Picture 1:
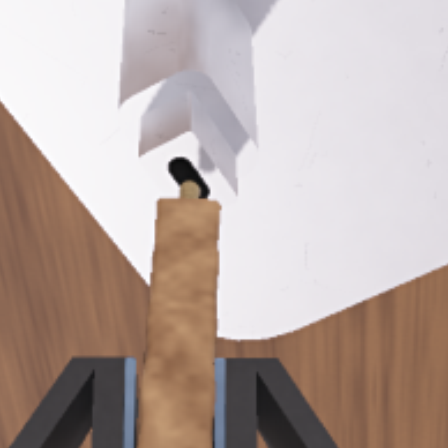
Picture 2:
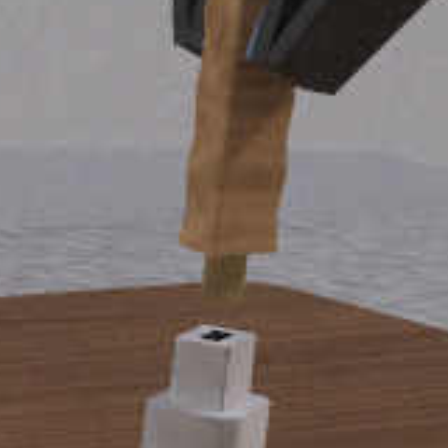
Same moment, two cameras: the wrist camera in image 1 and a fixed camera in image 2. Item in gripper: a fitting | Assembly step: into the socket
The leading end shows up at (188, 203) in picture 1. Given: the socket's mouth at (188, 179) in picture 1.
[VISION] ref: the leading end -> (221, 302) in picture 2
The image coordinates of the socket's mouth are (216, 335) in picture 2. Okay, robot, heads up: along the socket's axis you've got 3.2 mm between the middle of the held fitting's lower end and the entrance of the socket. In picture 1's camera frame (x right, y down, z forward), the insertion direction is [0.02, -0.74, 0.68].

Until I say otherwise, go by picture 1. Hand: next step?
Twist the fitting 34 deg anticlockwise, as seen from its tail end. Then push it straight in.
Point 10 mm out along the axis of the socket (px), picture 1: (188, 252)
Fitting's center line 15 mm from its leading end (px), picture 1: (182, 317)
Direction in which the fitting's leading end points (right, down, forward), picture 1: [0.06, -0.72, 0.69]
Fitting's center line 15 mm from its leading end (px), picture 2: (239, 144)
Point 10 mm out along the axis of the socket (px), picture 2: (228, 230)
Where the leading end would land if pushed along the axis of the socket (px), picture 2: (217, 335)
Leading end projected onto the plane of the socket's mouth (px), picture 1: (188, 180)

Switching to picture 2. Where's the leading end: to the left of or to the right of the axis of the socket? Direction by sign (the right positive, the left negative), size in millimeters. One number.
0

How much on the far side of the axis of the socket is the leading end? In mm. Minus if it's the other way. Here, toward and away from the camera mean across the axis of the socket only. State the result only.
0
